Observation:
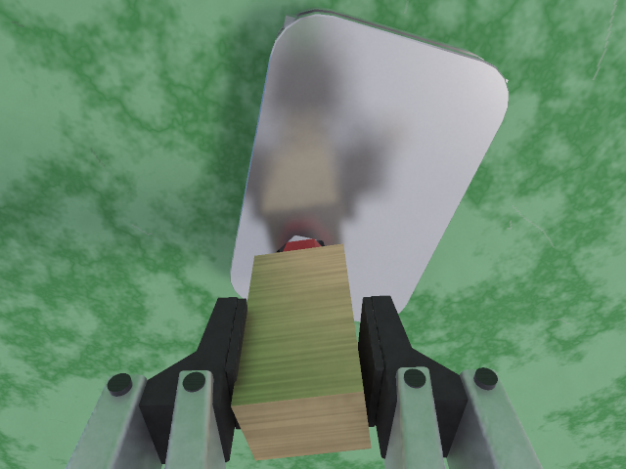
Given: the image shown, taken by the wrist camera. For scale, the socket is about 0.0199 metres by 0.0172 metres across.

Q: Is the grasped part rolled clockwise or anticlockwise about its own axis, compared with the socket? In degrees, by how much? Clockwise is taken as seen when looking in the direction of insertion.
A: Anticlockwise, 23.1°
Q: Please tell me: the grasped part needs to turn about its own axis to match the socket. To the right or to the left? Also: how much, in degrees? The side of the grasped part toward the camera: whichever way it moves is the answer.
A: Right, 23.1°
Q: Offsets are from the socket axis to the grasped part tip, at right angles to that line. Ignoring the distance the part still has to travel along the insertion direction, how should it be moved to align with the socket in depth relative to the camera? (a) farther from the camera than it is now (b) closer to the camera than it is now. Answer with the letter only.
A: a
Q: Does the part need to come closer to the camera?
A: No.
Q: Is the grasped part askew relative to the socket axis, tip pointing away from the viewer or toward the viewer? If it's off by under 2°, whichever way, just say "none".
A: none
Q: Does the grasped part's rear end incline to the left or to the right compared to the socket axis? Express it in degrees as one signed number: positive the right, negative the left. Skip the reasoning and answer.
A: 0.0
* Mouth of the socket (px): (303, 257)
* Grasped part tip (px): (304, 258)
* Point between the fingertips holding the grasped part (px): (305, 327)
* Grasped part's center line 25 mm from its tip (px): (304, 309)
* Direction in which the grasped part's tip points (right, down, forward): [-0.03, -0.58, 0.82]
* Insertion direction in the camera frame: [-0.03, -0.58, 0.82]
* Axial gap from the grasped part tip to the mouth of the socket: 2.9 mm
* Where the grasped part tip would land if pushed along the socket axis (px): (304, 253)
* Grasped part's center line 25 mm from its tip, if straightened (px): (304, 309)
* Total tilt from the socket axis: 0.0°
